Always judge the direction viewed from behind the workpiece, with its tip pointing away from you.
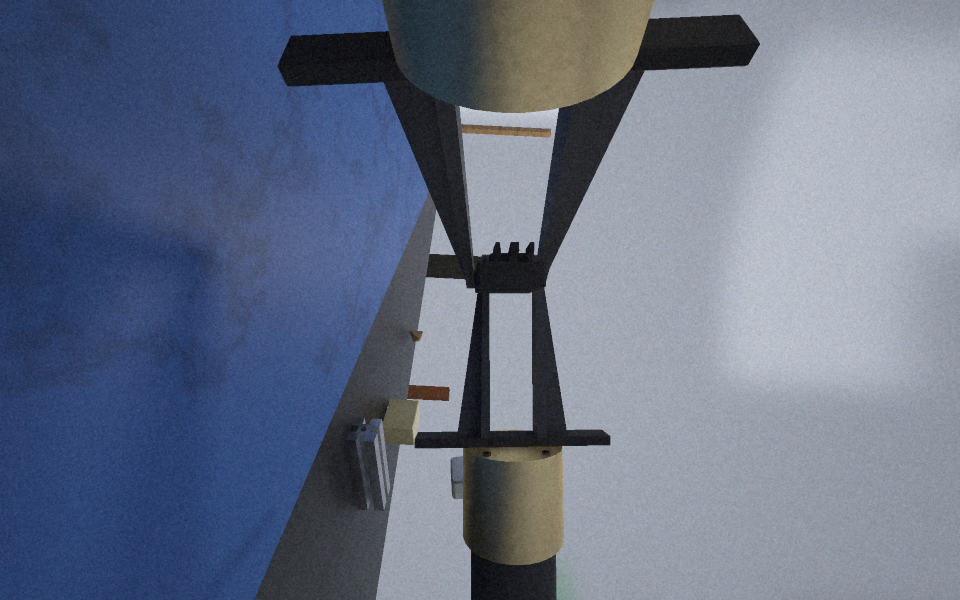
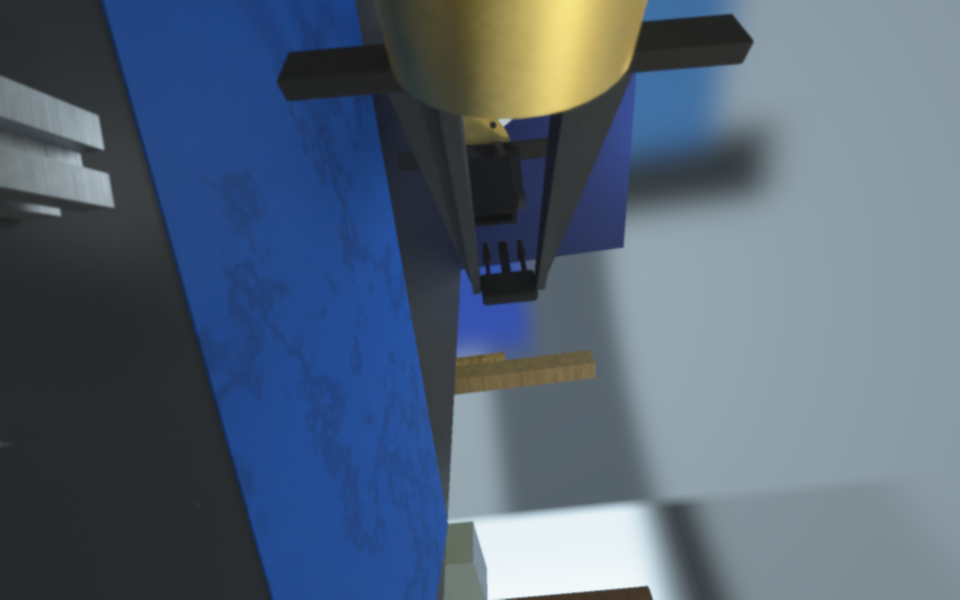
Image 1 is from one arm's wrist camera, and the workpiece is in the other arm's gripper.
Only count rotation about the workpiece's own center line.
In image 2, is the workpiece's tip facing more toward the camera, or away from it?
Away
